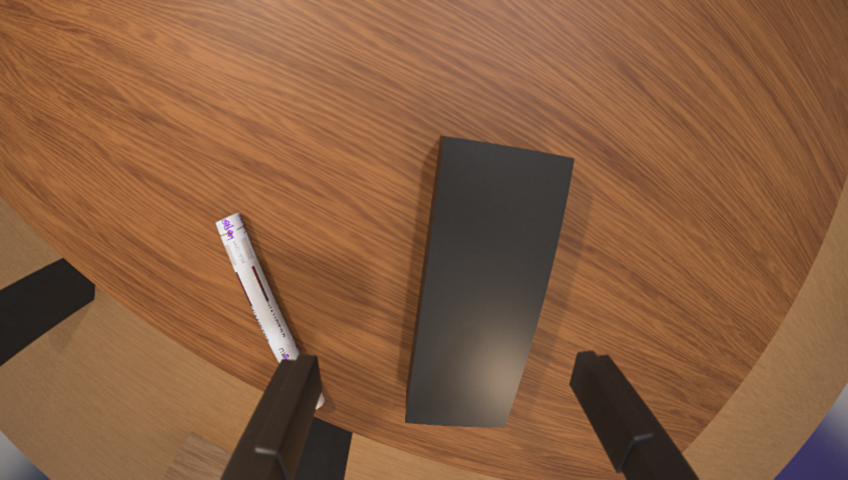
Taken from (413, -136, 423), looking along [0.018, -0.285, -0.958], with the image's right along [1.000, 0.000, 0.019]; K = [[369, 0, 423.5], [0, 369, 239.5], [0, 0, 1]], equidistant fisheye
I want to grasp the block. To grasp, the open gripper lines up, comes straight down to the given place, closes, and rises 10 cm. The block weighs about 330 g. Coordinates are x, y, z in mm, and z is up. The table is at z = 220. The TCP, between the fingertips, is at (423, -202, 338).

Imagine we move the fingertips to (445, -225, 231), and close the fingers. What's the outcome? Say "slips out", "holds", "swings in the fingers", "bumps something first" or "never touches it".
holds

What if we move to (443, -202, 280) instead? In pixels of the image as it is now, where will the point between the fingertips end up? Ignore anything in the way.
(486, 291)

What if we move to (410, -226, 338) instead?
(409, 434)

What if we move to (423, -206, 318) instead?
(445, 350)

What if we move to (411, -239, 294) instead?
(412, 382)

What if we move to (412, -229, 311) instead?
(414, 388)

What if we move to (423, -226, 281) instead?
(438, 341)

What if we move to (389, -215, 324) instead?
(344, 381)
